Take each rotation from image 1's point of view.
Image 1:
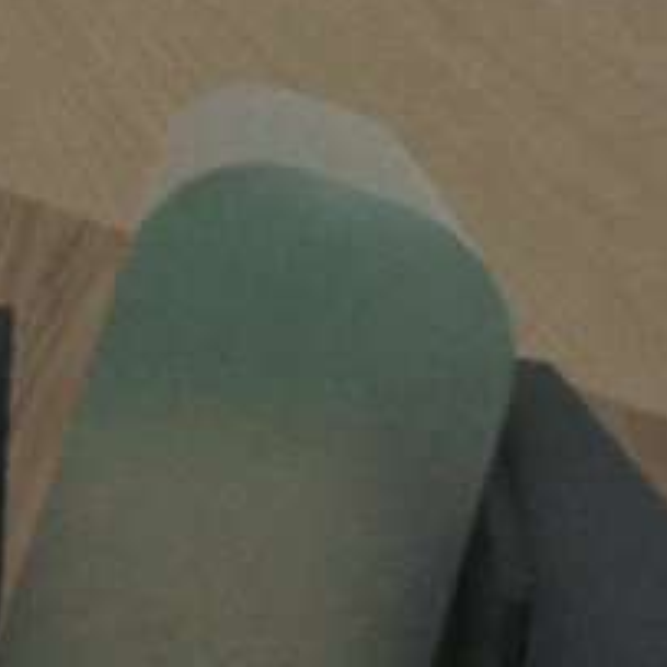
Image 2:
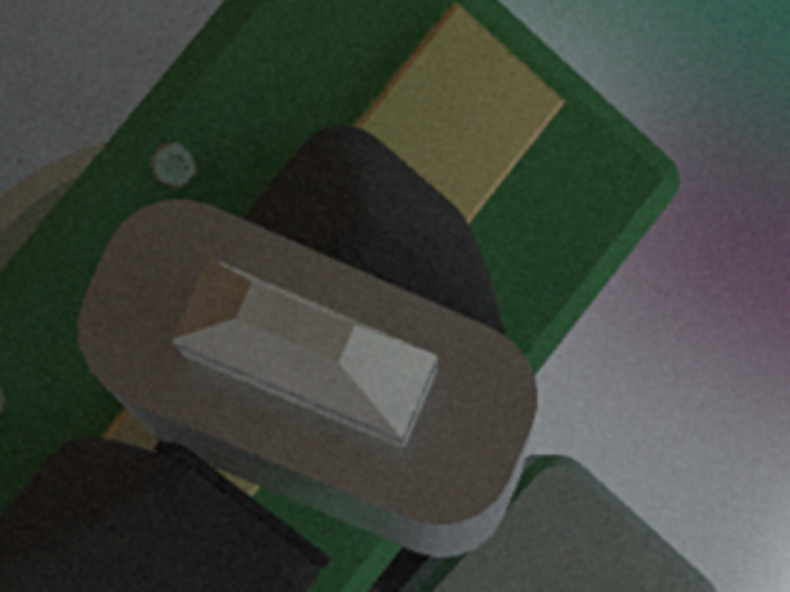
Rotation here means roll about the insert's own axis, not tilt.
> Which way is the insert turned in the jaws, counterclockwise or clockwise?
Clockwise

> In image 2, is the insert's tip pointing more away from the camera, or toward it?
Toward
